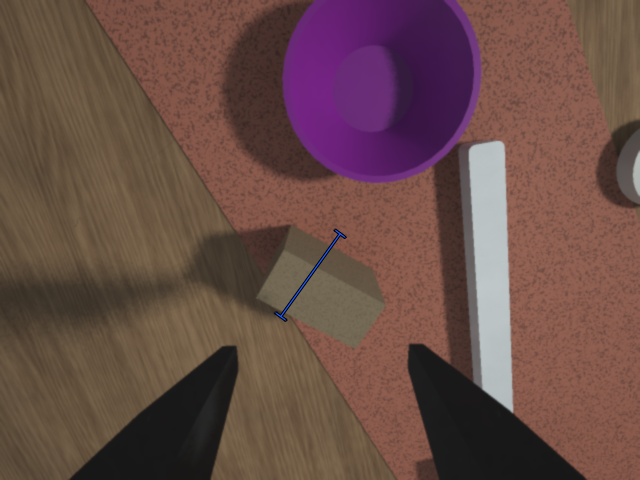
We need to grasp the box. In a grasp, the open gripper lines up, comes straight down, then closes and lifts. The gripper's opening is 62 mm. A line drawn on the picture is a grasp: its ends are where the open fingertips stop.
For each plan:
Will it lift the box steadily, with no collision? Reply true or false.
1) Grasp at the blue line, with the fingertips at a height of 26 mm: true
